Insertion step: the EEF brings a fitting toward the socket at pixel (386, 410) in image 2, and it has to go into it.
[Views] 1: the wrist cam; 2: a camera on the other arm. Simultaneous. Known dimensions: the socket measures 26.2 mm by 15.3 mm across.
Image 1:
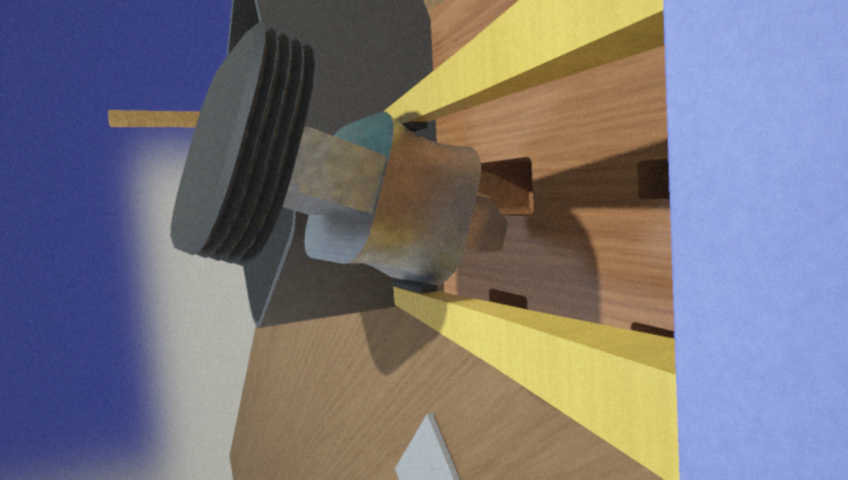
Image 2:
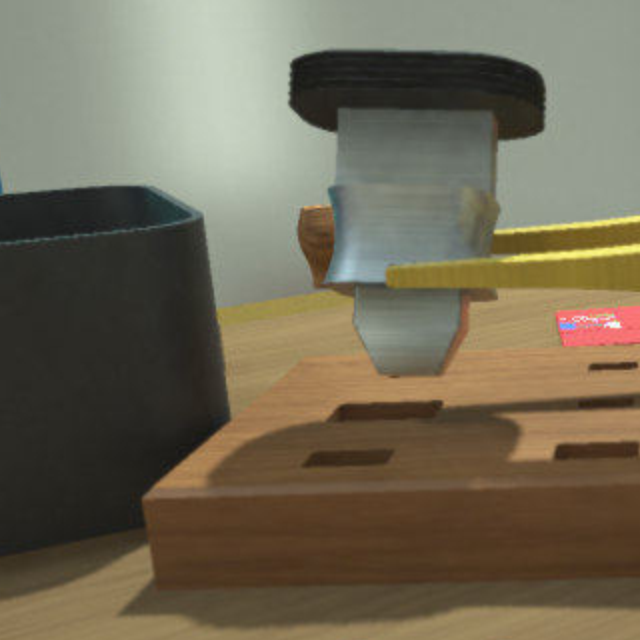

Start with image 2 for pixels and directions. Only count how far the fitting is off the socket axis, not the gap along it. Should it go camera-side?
No.
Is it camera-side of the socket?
Yes.
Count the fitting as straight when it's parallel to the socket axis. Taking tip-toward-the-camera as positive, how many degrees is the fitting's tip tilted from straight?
17.9 degrees
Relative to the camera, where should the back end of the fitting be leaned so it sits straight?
Toward the camera
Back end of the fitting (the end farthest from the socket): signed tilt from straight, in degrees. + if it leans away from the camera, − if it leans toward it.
17.9°
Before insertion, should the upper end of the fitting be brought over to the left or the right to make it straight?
left
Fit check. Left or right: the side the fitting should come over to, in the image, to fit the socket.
Left
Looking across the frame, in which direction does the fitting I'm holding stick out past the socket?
To the right.
